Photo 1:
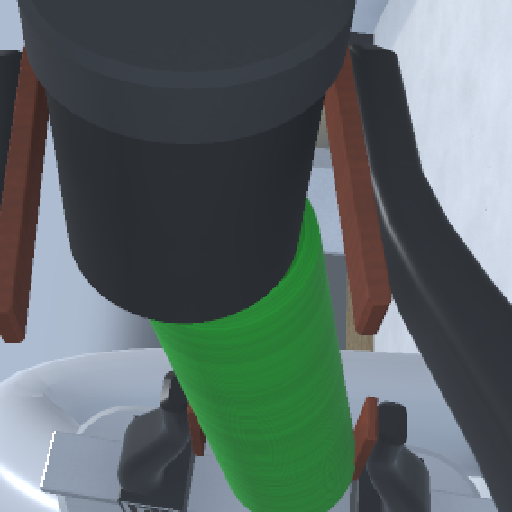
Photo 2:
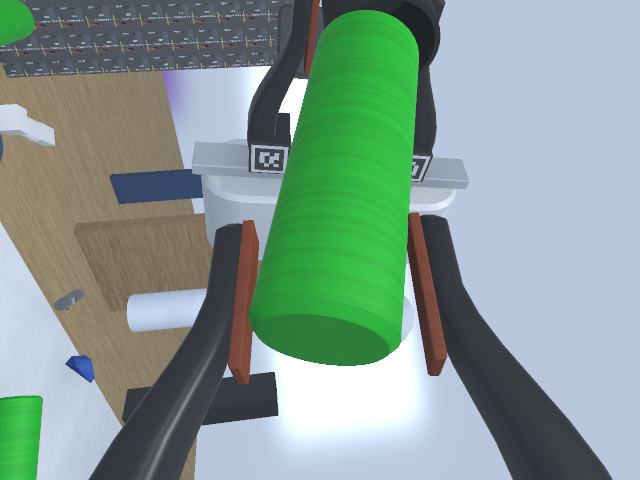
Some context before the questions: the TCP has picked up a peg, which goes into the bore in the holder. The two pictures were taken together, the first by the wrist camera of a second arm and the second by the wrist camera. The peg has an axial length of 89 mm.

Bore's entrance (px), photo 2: (383, 48)
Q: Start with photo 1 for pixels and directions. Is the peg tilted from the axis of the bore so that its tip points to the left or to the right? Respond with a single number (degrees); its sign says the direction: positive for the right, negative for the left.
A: -12
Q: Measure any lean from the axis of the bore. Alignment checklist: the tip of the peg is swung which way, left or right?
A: left
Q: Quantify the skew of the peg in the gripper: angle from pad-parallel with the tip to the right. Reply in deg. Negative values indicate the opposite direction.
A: -10
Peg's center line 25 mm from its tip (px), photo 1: (244, 314)
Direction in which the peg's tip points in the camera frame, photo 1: [-0.20, -0.68, -0.70]
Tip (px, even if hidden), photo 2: (367, 54)
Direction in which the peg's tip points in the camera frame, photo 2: [0.14, -0.83, 0.54]
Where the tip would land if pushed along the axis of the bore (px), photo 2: (366, 46)
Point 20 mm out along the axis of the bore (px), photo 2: (392, 95)
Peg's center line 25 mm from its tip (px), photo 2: (358, 113)
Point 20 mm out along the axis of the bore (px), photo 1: (183, 292)
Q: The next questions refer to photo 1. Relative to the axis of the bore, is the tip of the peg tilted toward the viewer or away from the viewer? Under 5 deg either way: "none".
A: none
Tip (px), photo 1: (218, 232)
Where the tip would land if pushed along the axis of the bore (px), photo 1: (219, 217)
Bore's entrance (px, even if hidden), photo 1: (184, 218)
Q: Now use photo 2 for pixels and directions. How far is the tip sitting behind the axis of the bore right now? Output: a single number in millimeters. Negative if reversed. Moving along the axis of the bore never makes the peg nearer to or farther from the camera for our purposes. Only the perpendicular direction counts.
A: -2
